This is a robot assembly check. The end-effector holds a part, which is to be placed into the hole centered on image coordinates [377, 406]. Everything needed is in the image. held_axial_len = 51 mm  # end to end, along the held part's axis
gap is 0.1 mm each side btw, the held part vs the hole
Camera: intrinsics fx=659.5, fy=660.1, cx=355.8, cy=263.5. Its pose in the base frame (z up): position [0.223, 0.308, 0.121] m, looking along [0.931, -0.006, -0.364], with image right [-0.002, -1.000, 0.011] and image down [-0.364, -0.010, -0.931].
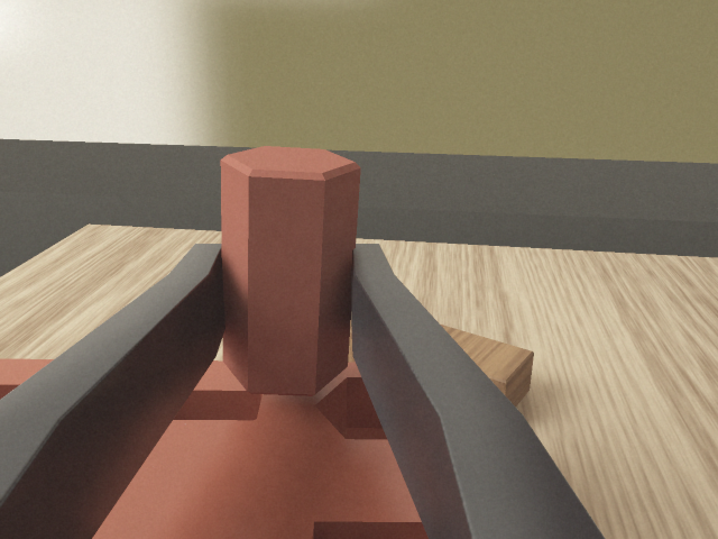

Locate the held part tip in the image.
(285, 368)
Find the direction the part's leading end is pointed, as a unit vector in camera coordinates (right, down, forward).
[-0.06, 0.93, 0.36]
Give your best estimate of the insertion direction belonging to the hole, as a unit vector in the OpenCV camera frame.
[-0.01, 0.93, 0.36]
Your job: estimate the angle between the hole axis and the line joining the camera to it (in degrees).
57°
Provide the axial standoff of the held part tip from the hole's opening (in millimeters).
8 mm
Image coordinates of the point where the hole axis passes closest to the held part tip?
(378, 378)
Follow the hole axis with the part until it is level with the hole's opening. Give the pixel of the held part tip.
(286, 395)
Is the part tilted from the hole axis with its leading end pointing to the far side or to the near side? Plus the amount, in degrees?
0°
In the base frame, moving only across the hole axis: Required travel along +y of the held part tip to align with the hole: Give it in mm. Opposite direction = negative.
-22
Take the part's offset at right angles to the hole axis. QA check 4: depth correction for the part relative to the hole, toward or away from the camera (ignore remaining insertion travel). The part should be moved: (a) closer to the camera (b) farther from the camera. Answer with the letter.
a
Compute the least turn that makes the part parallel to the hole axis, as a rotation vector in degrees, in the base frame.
[-3, 0, 0]
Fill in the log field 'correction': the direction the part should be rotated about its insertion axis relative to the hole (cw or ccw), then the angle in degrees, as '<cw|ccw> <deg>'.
cw 2
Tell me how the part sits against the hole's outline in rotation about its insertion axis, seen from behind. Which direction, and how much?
Counterclockwise, 2 degrees
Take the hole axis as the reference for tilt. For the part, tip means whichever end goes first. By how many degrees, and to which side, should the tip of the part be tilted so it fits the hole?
3° to the right
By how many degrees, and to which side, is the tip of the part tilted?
3° to the left
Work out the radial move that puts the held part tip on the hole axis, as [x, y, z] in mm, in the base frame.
[-4.1, -22.4, 0.0]
